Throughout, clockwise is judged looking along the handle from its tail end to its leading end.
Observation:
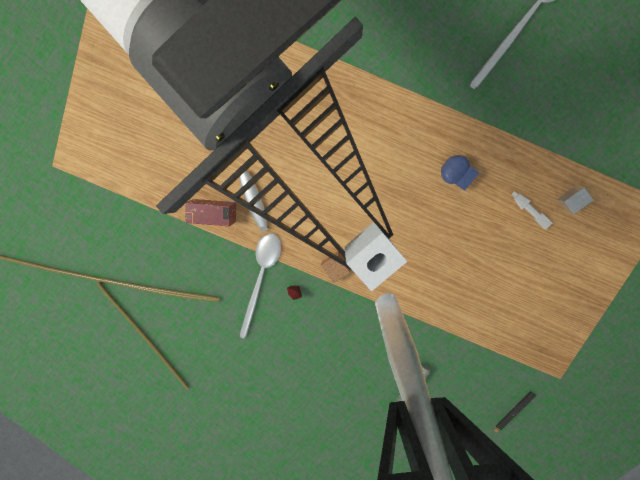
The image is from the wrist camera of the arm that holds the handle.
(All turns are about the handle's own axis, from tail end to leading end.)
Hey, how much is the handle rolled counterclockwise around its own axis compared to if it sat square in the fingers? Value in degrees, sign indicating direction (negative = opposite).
22
